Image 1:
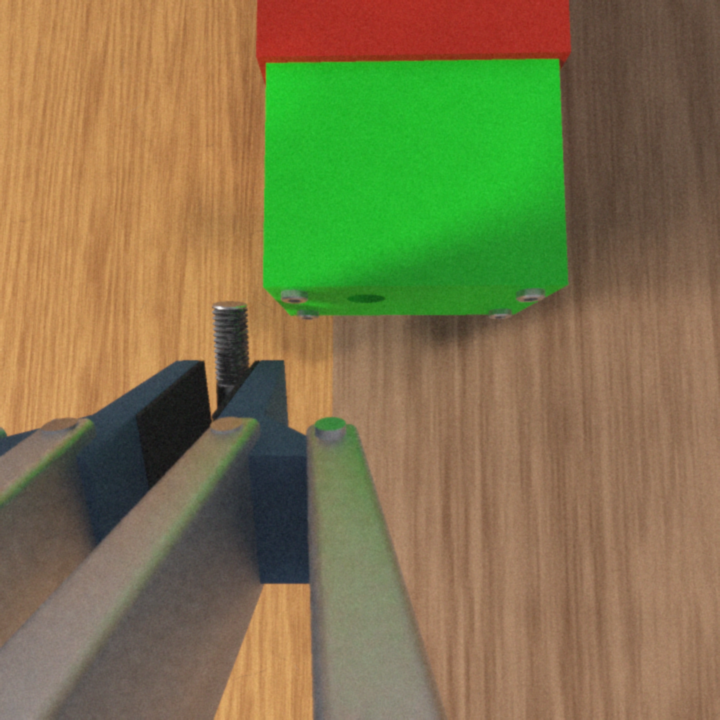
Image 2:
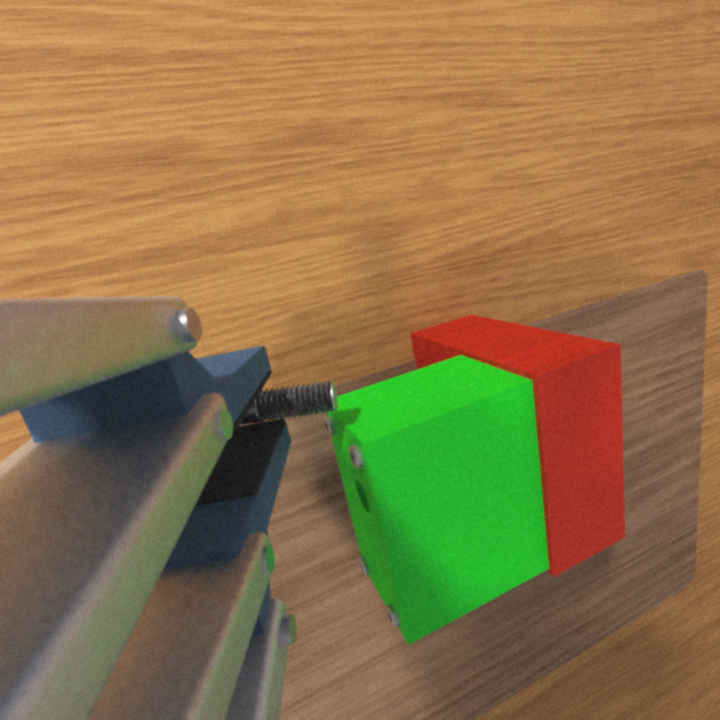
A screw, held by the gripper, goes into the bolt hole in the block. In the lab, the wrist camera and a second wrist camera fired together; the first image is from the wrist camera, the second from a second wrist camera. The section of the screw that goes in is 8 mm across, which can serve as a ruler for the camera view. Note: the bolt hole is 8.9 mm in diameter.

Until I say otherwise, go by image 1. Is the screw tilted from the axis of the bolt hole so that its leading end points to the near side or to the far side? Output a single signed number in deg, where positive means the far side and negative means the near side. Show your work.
If it were straight, the screw would be seen about 79° from end-on
It's seen about 100° from end-on
Its tail end leans 100 - 79 = 21° to the far side, so its leading end points to the near side
So: -21
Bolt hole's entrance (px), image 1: (366, 298)
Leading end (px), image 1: (229, 303)
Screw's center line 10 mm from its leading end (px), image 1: (231, 347)
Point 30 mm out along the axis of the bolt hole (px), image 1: (366, 431)
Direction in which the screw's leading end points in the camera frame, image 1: [0.05, -0.95, -0.29]
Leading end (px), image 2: (335, 395)
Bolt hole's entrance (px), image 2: (362, 496)
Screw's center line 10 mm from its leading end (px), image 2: (293, 401)
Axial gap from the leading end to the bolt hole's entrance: 1.5 mm
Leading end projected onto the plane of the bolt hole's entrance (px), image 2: (341, 393)
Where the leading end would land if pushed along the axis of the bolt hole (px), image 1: (230, 297)
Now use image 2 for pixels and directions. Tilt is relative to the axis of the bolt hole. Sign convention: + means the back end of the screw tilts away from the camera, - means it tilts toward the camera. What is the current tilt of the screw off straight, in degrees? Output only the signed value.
+18
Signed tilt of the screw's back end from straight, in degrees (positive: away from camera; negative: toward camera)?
+18°
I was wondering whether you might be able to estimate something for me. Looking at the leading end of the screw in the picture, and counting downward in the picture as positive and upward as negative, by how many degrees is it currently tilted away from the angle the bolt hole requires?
+13°
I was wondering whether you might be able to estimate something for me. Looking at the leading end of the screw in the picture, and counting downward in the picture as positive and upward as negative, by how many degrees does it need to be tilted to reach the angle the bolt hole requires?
-13°
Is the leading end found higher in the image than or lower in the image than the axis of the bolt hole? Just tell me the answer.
Higher
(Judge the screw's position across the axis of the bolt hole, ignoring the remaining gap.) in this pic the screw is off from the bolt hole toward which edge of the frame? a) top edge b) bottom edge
a
